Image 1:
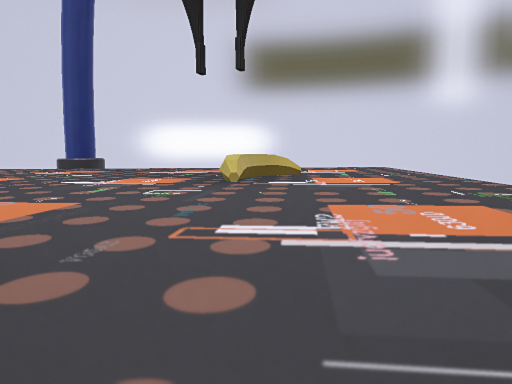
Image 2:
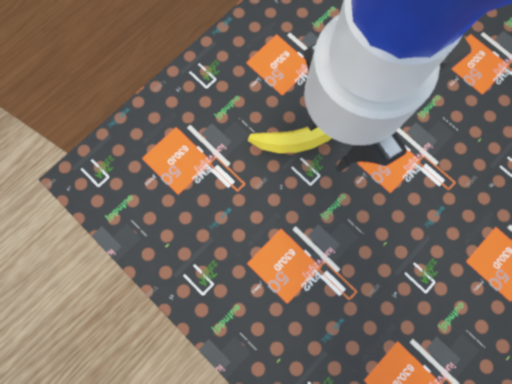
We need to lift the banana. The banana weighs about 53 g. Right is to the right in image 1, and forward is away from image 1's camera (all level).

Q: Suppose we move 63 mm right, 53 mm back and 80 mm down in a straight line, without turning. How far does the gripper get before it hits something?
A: All the way
